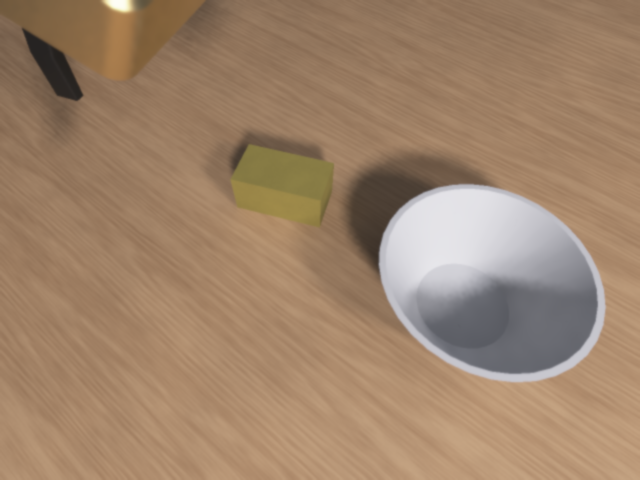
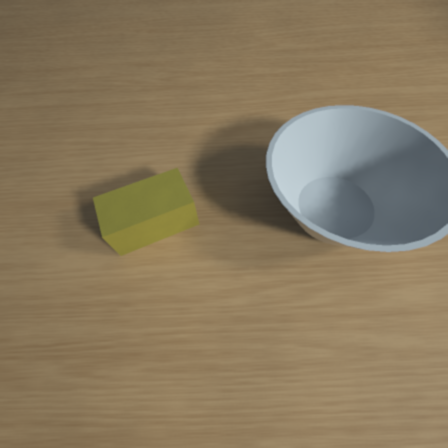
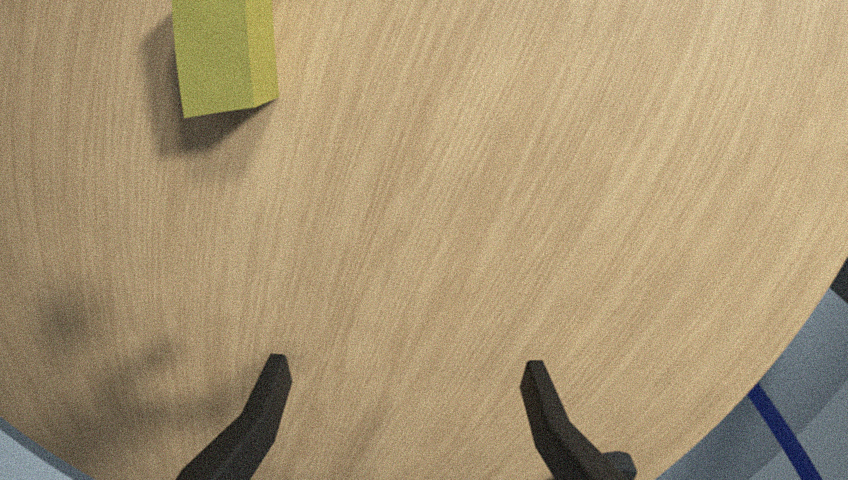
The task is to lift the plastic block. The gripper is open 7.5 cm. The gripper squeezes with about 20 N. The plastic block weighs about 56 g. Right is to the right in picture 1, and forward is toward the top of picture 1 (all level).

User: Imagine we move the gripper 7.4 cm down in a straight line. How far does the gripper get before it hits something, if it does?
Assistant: All the way
